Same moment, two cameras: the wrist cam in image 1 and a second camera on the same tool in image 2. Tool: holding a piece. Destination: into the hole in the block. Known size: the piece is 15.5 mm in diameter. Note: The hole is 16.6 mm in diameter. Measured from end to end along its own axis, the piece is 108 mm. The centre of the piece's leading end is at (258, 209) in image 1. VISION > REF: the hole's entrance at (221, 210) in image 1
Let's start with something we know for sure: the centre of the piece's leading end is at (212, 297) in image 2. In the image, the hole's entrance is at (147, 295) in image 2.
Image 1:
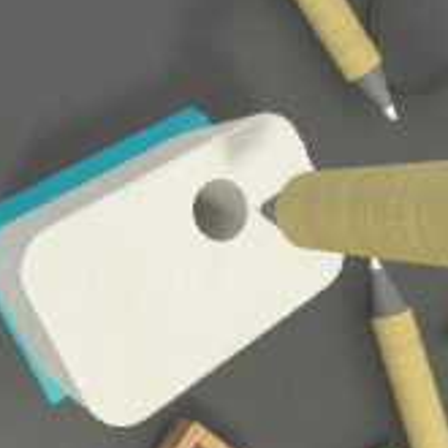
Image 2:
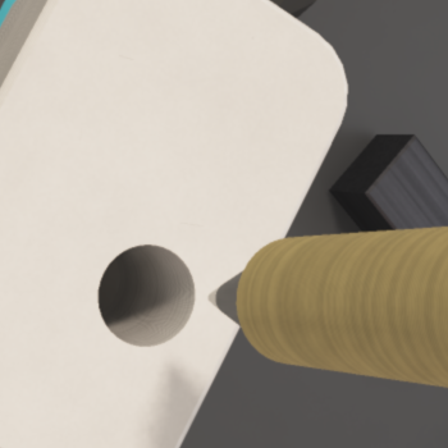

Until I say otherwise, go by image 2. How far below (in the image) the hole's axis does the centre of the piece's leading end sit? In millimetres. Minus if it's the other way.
-2.0
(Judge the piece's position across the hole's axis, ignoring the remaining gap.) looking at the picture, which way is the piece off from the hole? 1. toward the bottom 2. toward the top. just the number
2
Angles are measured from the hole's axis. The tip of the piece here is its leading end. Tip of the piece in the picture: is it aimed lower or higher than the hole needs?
lower
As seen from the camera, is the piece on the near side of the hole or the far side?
far
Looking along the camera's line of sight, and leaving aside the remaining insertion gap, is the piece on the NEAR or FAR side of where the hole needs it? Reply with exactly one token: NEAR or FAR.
FAR
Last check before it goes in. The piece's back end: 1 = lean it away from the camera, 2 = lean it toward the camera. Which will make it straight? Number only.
2
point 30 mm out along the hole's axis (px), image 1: (286, 209)
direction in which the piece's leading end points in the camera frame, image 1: [-0.40, 0.00, 0.92]
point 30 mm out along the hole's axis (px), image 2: (217, 313)
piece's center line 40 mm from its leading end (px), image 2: (372, 303)
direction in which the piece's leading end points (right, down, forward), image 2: [-0.40, 0.00, 0.92]
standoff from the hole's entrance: 22.7 mm
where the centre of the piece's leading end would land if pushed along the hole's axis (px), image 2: (160, 286)
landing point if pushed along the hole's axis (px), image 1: (212, 210)
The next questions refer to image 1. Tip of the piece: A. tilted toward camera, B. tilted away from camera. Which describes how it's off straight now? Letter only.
B
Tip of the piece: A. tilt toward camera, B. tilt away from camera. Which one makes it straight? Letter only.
A
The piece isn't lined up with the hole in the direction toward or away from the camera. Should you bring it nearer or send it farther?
Farther
